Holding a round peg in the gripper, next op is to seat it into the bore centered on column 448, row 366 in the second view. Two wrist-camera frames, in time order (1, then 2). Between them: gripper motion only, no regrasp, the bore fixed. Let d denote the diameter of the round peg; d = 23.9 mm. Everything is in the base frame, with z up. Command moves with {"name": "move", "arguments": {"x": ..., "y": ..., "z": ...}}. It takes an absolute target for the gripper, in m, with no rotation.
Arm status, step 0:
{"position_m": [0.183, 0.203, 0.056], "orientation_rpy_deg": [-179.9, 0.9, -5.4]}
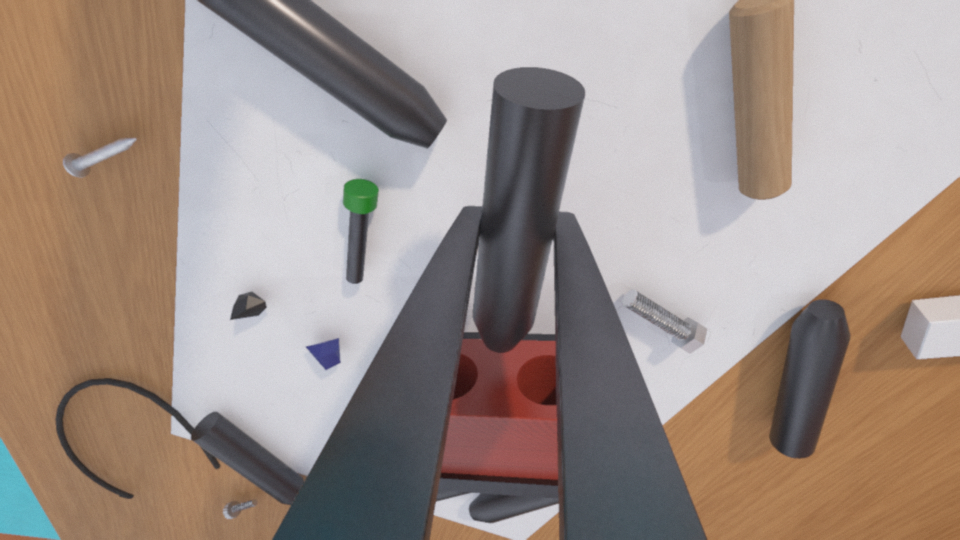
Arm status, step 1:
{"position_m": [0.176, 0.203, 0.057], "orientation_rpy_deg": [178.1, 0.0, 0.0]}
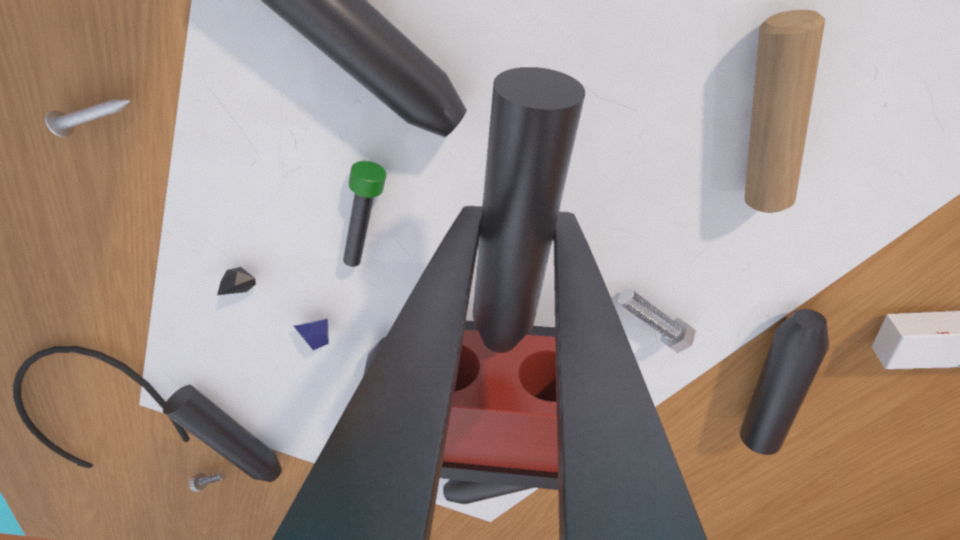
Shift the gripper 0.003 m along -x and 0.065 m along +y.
{"name": "move", "arguments": {"x": 0.173, "y": 0.268, "z": 0.057}}
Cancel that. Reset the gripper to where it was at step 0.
{"name": "move", "arguments": {"x": 0.183, "y": 0.203, "z": 0.056}}
